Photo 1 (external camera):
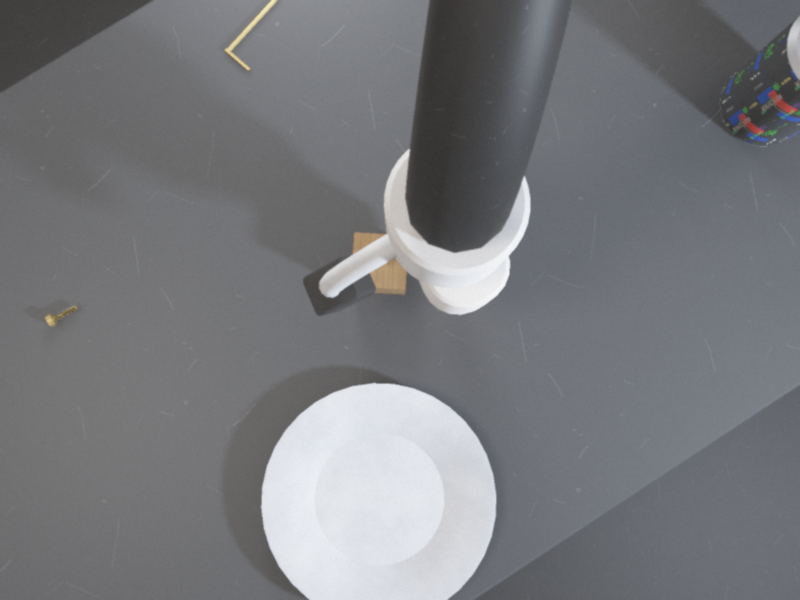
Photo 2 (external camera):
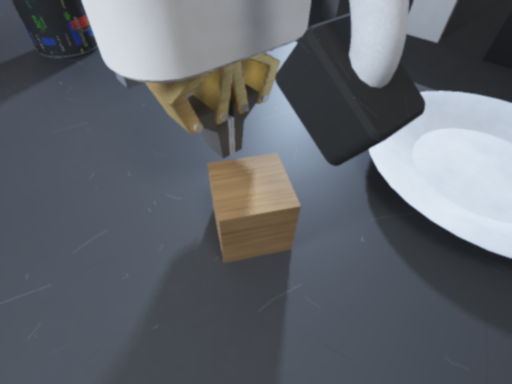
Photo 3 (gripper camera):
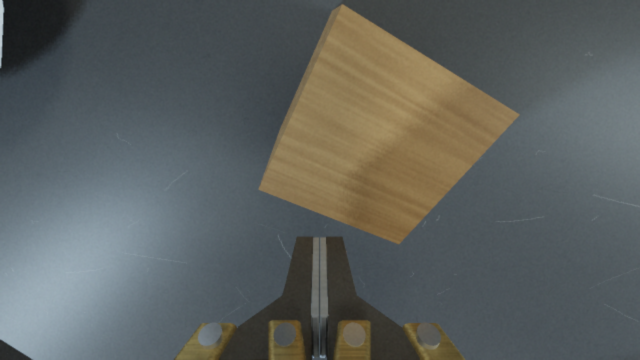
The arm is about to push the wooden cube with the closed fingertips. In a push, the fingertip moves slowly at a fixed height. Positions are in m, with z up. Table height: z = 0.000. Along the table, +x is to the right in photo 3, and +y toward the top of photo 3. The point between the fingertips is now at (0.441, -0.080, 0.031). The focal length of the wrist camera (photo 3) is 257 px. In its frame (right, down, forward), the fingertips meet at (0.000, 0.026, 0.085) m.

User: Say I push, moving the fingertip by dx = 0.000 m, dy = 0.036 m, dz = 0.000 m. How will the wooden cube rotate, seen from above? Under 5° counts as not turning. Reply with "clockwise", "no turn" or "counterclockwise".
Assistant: clockwise

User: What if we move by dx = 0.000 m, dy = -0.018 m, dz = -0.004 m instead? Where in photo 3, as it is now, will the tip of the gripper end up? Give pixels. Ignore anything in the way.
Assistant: (319, 283)

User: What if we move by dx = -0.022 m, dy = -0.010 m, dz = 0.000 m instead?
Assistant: (256, 279)
